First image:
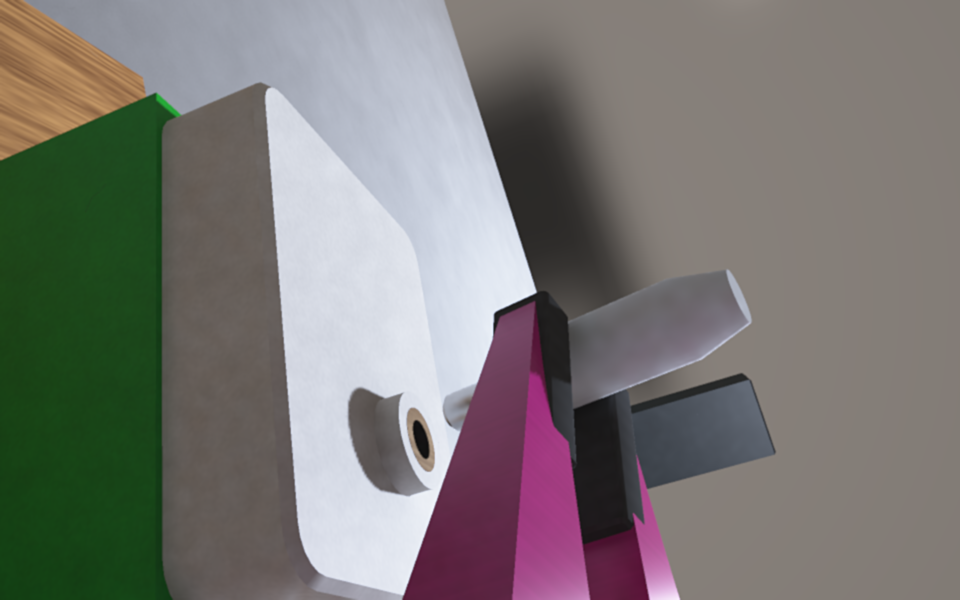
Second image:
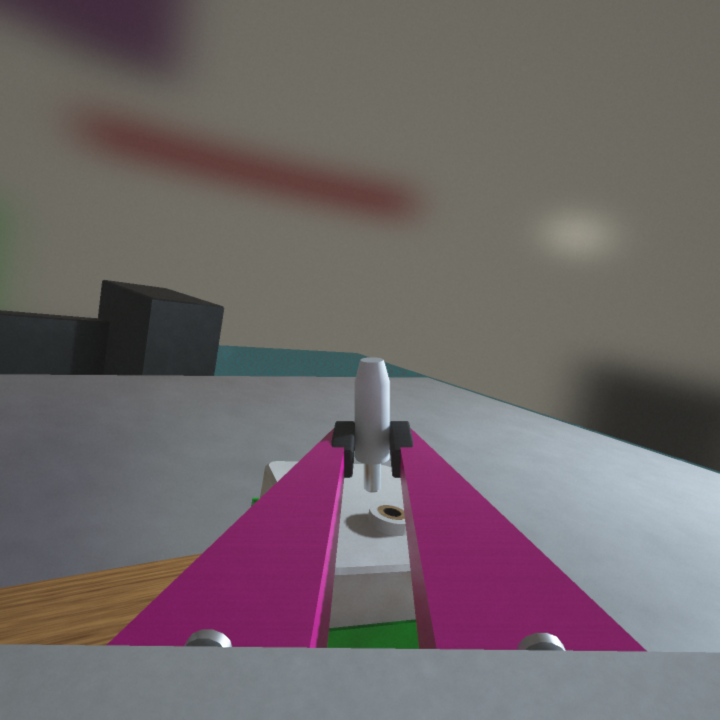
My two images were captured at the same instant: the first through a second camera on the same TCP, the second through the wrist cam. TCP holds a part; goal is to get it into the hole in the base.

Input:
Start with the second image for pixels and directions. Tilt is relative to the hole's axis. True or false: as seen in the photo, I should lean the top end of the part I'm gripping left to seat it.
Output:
False
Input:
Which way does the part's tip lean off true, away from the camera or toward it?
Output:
Away
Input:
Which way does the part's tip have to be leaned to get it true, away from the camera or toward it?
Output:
Toward
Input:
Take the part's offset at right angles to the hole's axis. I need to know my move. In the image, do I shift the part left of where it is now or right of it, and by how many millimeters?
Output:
Right of it, 7.7 mm
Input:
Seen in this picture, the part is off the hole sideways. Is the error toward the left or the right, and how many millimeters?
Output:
Toward the left, 7.7 mm
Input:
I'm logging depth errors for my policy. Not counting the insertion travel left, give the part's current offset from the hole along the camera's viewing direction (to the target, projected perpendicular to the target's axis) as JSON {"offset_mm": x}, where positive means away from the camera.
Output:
{"offset_mm": -6.0}
